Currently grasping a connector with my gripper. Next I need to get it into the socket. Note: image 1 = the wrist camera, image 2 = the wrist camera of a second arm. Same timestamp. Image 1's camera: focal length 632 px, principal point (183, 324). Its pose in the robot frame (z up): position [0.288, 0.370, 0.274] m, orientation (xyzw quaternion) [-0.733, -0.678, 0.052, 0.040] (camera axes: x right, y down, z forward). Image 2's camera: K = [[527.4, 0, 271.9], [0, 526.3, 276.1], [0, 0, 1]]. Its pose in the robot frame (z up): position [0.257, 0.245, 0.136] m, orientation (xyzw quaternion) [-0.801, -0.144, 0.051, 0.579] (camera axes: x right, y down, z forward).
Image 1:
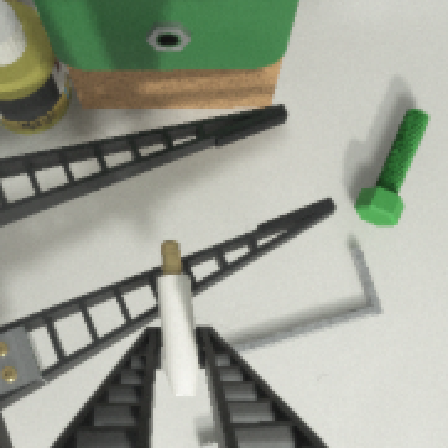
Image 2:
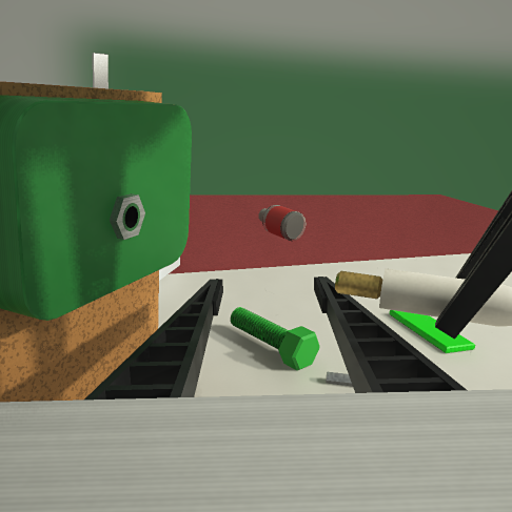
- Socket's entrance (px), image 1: (168, 40)
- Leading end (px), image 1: (169, 241)
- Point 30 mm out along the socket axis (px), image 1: (168, 138)
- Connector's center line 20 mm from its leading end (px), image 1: (176, 309)
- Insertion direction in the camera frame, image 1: [0.00, -0.99, 0.13]
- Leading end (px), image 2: (336, 281)
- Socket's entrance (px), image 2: (131, 217)
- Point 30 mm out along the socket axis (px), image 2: (230, 235)
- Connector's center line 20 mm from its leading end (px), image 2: (421, 293)
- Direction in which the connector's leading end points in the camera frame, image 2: [-0.96, -0.14, 0.24]
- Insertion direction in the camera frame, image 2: [-0.93, -0.19, 0.32]
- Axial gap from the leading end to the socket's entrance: 58.6 mm
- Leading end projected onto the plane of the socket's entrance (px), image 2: (132, 240)
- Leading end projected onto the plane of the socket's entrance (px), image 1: (170, 52)
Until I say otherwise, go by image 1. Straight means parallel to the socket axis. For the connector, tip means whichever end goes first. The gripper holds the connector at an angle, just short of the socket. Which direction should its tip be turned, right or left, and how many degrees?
Right, 6 degrees
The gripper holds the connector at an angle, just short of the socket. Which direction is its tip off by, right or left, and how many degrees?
Left, 6 degrees
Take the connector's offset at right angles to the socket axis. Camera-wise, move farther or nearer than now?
Nearer
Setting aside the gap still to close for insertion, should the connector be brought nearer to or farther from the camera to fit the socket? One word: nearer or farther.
nearer
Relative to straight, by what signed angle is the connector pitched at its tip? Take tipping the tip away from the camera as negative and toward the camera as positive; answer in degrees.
-2°
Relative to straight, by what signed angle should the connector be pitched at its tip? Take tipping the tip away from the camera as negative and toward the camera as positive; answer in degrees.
+2°
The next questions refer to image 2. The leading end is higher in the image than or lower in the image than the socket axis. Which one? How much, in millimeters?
Lower, 6.2 mm
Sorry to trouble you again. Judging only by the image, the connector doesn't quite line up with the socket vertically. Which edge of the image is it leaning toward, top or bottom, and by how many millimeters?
Bottom, 6.2 mm
